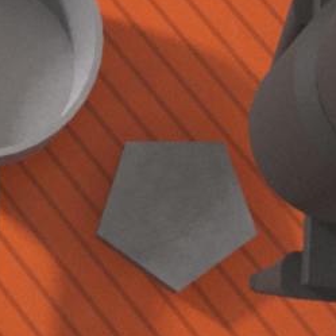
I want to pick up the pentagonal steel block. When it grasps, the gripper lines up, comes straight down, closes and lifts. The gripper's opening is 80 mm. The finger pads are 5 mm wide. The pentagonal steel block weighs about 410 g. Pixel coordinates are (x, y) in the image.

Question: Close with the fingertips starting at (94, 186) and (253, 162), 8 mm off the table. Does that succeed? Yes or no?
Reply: Yes
